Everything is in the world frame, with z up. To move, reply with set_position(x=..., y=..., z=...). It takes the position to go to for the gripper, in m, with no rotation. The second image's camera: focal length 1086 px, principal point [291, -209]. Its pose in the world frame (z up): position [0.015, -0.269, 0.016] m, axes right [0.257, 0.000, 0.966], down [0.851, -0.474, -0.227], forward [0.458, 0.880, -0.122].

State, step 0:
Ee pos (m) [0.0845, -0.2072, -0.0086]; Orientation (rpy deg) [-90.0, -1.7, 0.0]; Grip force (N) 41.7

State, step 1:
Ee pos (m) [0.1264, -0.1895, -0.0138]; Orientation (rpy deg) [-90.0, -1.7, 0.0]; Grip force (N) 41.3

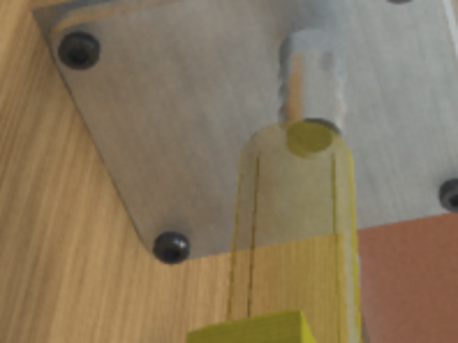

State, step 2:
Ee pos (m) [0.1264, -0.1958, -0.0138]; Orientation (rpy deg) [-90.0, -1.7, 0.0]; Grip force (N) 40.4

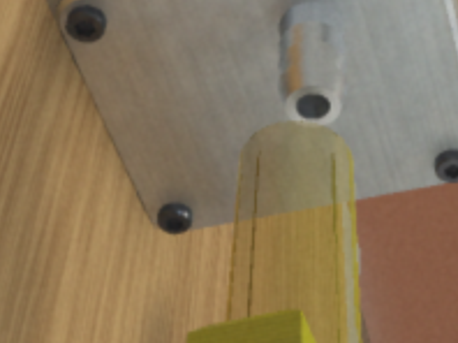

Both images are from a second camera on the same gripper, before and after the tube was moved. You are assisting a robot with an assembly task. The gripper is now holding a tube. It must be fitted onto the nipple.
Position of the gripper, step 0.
[0.0845, -0.2072, -0.0086]
